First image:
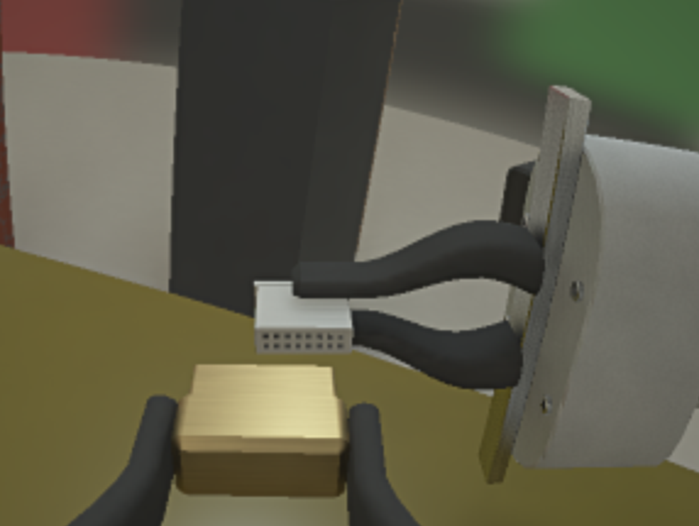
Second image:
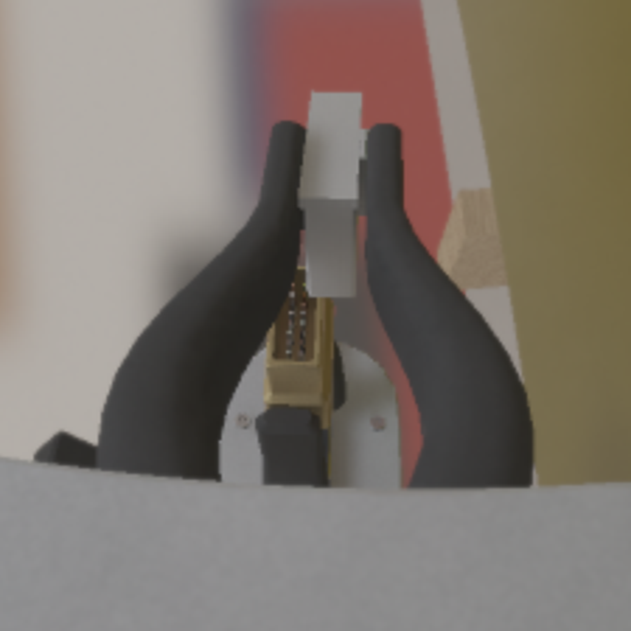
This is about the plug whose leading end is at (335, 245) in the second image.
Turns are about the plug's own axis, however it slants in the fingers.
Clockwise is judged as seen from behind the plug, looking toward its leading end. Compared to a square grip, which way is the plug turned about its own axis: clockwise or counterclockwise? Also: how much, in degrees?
0.0 degrees

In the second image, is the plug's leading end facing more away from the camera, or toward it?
away
